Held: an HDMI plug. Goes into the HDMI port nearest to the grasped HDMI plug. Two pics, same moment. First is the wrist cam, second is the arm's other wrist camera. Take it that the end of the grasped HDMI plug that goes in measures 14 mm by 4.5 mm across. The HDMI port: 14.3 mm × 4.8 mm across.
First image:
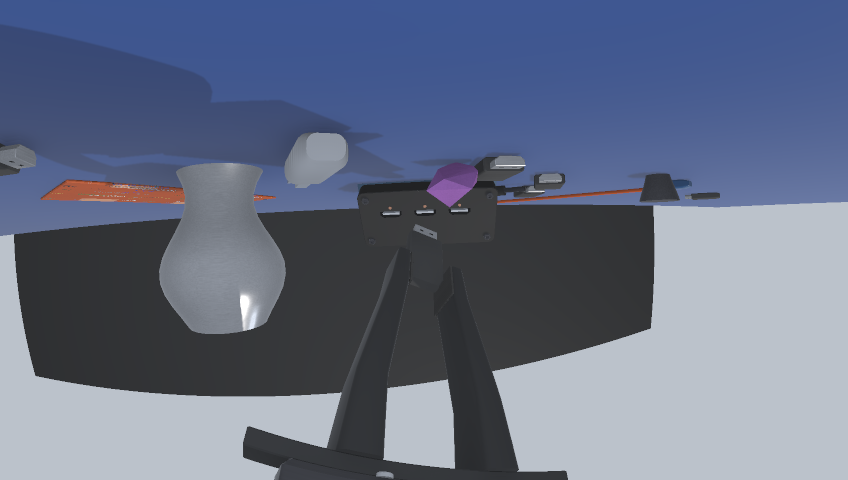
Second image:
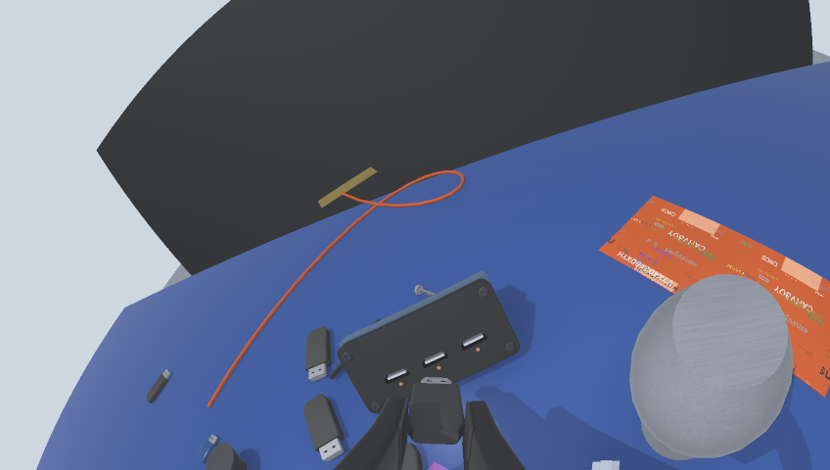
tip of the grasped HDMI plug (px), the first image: (424, 231)
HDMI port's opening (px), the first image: (425, 212)
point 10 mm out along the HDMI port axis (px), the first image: (425, 221)
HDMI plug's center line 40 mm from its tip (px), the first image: (424, 275)
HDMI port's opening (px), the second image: (434, 359)
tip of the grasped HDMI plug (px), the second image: (436, 381)
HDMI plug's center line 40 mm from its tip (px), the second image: (435, 427)
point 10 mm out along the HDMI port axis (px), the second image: (434, 366)
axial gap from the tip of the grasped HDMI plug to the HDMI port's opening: 24.4 mm
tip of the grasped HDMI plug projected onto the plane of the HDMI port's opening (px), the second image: (437, 363)
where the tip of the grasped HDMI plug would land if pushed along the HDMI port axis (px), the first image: (424, 209)
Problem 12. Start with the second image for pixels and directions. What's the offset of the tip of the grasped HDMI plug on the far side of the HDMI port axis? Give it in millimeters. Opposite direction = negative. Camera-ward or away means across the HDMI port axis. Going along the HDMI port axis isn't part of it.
2.4
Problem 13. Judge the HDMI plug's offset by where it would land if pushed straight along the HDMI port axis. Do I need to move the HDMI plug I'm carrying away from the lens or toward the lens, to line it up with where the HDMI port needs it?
I need to move it toward the lens.
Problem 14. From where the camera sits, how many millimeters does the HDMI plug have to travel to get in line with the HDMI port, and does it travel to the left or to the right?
1.6 mm, to the left
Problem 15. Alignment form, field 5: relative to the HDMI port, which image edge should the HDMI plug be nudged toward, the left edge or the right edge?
Left edge
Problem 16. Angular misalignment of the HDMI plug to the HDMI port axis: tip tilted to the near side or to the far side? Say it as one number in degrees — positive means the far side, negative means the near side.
-1.3
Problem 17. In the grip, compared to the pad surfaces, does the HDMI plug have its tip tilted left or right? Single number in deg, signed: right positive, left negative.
-1.3
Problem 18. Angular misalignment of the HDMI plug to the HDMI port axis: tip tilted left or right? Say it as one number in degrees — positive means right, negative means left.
-1.4
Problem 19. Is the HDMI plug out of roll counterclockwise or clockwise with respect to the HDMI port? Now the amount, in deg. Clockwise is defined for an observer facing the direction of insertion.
clockwise, 28.9°
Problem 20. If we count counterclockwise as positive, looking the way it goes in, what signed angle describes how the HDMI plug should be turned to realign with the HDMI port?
28.9°
